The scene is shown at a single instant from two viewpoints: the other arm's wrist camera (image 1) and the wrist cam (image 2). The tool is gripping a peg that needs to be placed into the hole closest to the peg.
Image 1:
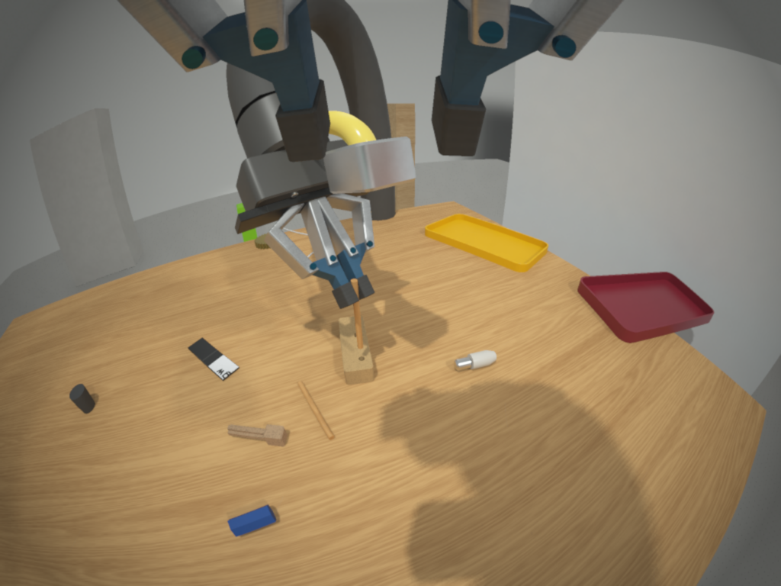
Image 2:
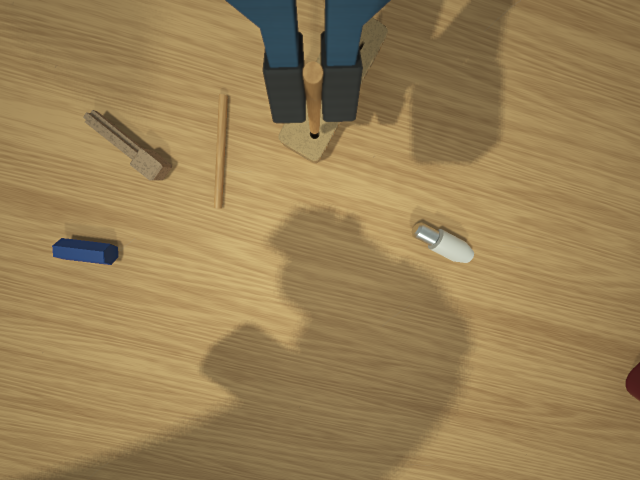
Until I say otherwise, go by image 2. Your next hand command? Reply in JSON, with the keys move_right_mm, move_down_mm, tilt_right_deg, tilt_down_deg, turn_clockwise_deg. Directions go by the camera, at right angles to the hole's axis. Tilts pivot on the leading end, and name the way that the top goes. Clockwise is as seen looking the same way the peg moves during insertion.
{"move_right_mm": 0.0, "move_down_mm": -0.1, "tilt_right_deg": 0, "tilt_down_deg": 0, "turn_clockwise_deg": 0}
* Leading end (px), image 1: [360, 347]
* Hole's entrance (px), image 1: [361, 358]
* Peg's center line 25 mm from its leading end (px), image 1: [358, 322]
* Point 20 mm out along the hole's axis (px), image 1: [359, 340]
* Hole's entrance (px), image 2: [314, 133]
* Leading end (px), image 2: [314, 128]
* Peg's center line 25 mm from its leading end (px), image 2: [314, 114]
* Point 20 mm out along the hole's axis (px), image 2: [314, 124]
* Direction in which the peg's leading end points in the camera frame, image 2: [-0.01, -0.21, 0.98]
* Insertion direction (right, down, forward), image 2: [-0.01, -0.21, 0.98]
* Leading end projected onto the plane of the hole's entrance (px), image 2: [314, 133]
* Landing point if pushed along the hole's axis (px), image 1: [361, 358]
